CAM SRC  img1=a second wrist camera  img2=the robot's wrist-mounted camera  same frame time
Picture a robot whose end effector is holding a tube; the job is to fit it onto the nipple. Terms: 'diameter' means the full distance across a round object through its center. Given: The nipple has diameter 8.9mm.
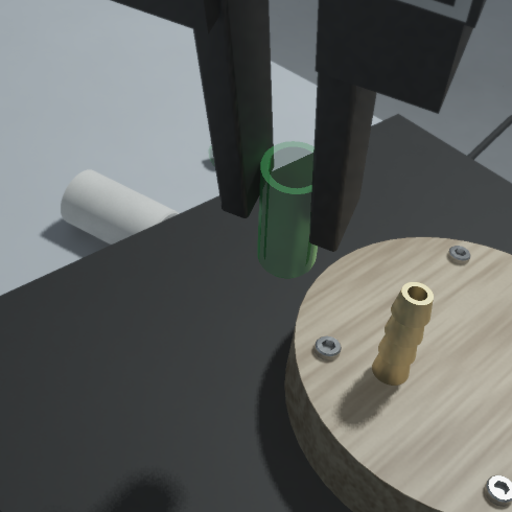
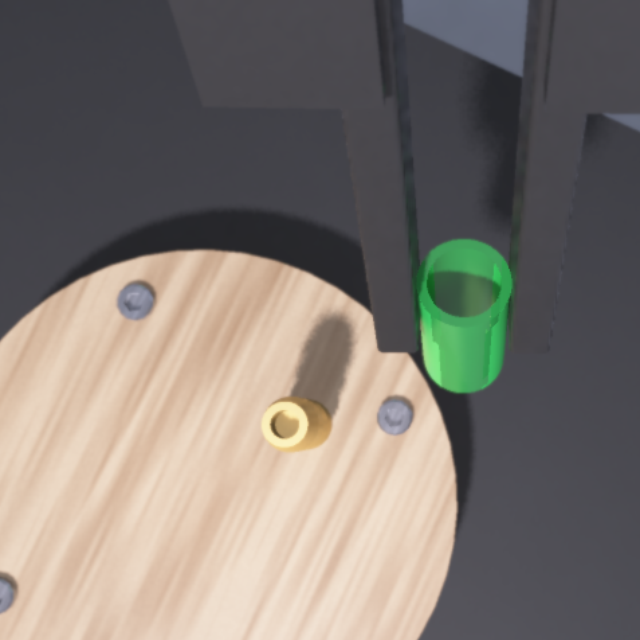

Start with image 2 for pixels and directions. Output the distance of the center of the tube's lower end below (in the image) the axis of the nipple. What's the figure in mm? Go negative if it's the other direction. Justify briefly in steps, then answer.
Leading end at (463, 355), nipple at (284, 424)
Gap along the axis ≈ 6.9 mm
Pushed straight on, it lands at (463, 358)
Its miss has a component of 66.6 px up in the image
Scale that way ≈ 6.5 px/mm
Offset = 66.6 / 6.5 = 10.2 mm
Answer: -10.2
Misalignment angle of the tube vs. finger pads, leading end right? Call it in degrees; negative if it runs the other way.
0
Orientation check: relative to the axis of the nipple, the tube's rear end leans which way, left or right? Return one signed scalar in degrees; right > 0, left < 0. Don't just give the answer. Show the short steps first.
Leading end at (463, 355)
20 mm back along its center line: (464, 304)
If it were straight, that would be at (466, 345)
The difference has a component of 2.0 px left
At about 7.68 px/mm, that's 2.0 / 7.68 = 0.3 mm
Its rear end leans asin(0.3 / 20) = 1° that way, so its leading end points right
Answer: -1
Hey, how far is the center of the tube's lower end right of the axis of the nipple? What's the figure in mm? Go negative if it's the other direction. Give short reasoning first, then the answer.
Leading end at (463, 355), nipple at (284, 424)
Gap along the axis ≈ 6.9 mm
Pushed straight on, it lands at (463, 358)
Its miss has a component of 178.1 px right
Scale that way ≈ 6.54 px/mm
Offset = 178.1 / 6.54 = 27.2 mm
Answer: +27.2
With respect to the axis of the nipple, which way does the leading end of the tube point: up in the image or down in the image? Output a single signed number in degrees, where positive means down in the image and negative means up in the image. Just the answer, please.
+16
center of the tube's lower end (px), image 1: (286, 254)
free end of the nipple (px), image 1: (417, 293)
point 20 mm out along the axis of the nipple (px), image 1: (443, 221)
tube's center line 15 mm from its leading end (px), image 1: (291, 209)
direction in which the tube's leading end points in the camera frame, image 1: [-0.10, 0.56, 0.82]
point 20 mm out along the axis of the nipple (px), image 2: (261, 424)
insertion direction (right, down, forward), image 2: [-0.07, 0.05, 1.00]
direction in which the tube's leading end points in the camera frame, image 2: [-0.05, 0.32, 0.95]
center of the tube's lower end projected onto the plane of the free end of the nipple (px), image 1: (282, 278)
